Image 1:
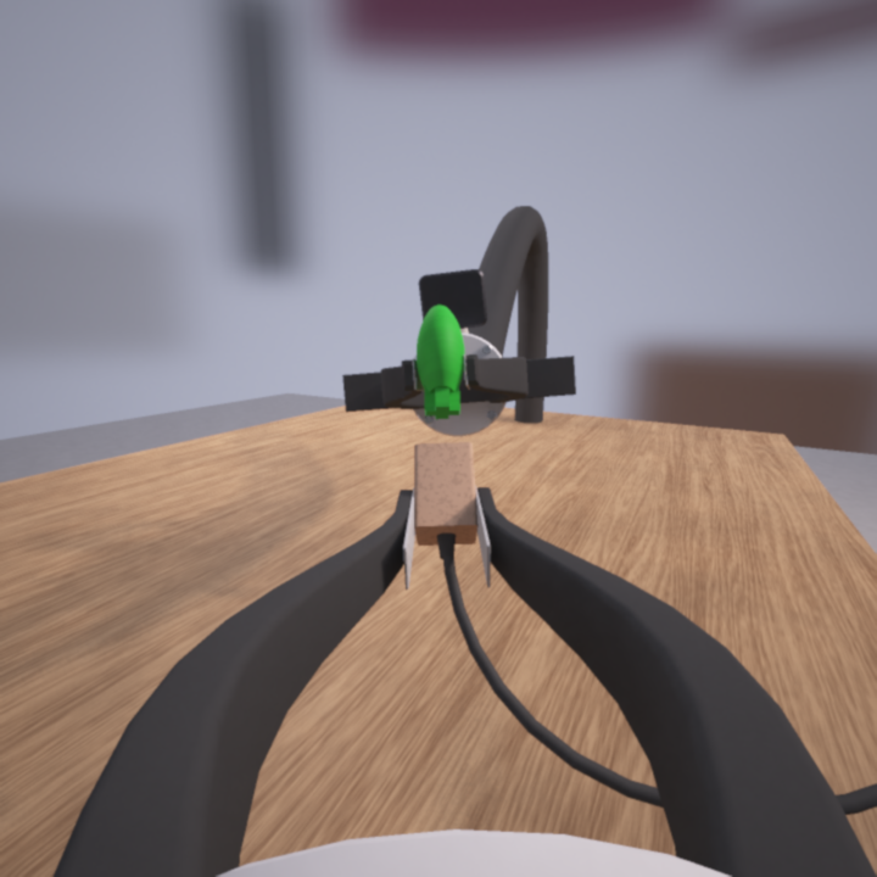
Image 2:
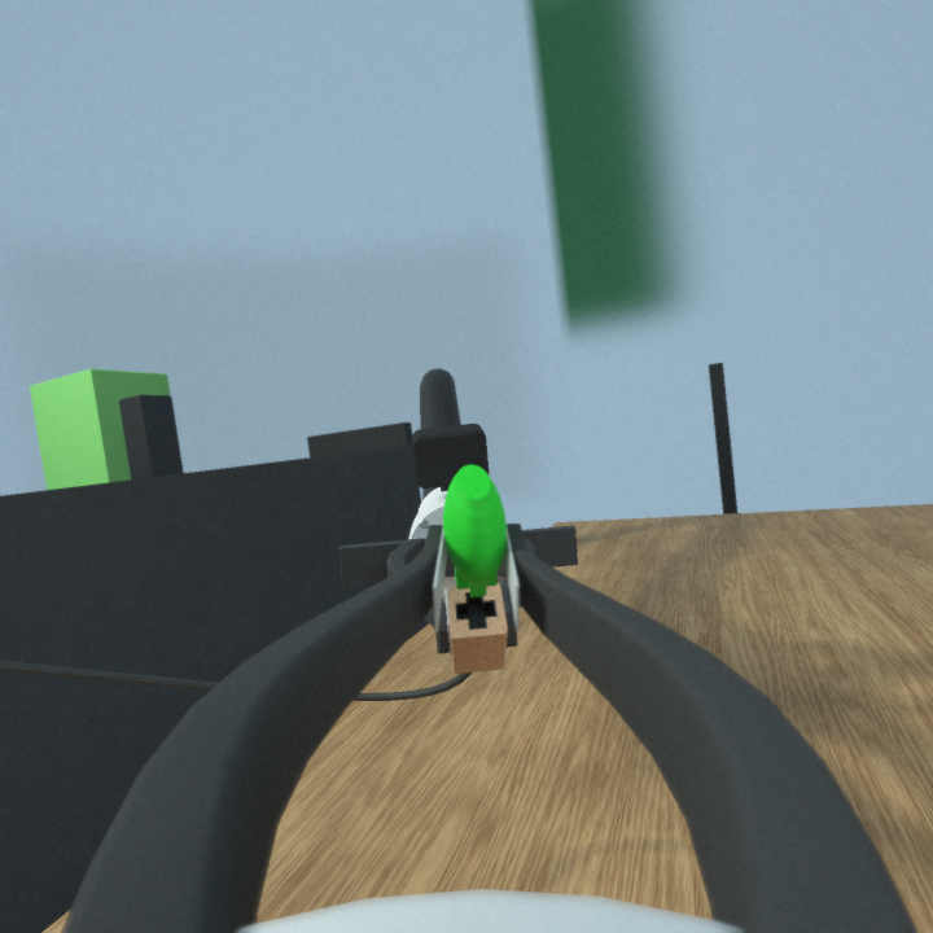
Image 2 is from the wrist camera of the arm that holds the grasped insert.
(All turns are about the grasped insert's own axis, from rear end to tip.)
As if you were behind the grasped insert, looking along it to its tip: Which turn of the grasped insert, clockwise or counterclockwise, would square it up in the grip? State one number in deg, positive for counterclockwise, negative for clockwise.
-6.6
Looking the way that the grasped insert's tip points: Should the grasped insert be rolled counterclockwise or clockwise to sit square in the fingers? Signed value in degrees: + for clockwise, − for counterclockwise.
+6.6
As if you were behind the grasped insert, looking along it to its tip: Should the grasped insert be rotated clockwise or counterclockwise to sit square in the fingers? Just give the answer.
clockwise
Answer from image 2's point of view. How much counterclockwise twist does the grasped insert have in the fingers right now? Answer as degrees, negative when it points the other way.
+6.6
